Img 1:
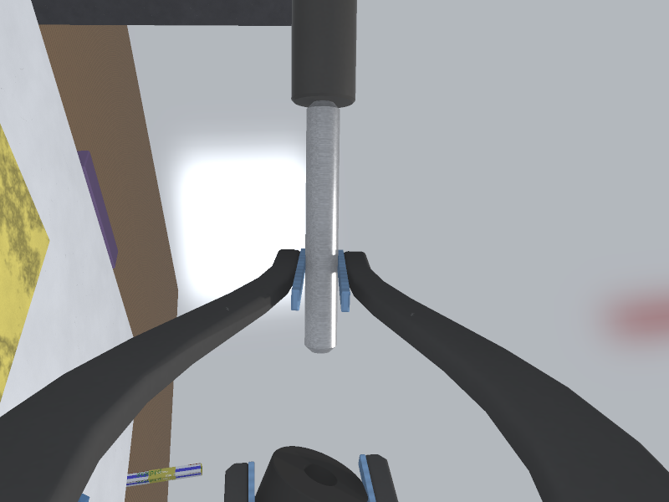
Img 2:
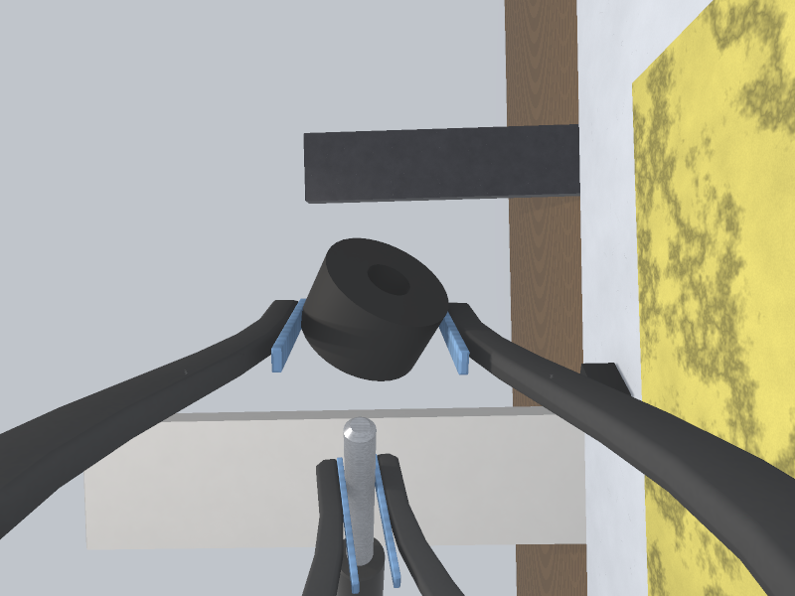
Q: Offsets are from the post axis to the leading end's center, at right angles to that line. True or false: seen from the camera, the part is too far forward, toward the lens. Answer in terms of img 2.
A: True
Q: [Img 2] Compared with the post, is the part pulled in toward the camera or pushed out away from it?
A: Pulled in
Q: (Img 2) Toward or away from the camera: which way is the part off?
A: Toward the camera
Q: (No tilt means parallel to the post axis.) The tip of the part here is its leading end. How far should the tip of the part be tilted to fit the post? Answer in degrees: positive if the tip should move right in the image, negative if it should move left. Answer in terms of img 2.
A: +22.0°
